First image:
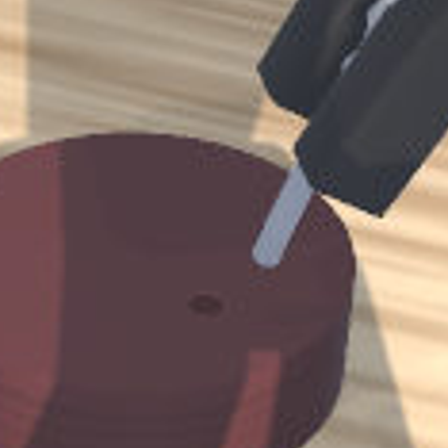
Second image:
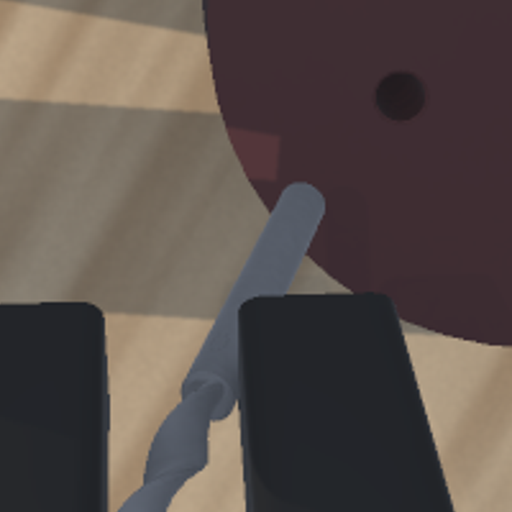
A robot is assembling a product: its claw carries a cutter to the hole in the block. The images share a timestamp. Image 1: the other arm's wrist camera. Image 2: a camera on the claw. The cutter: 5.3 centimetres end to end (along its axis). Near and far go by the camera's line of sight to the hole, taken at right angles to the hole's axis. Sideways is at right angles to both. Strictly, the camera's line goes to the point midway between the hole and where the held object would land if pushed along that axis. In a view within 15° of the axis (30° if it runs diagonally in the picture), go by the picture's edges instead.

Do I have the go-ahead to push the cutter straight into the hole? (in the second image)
Not yet. Tilt the cutter's tail end 21° right, pivoting on its leading end. Move the cutter 0.96 cm right. Then guide it straight in.
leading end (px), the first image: [265, 256]
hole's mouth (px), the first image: [206, 303]
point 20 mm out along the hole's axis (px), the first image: [220, 154]
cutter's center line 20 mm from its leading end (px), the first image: [321, 141]
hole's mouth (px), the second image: [401, 97]
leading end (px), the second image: [304, 201]
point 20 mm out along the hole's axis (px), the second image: [449, 178]
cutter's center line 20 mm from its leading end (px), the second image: [225, 360]
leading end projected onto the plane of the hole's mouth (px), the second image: [289, 150]
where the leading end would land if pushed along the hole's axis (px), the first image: [256, 345]
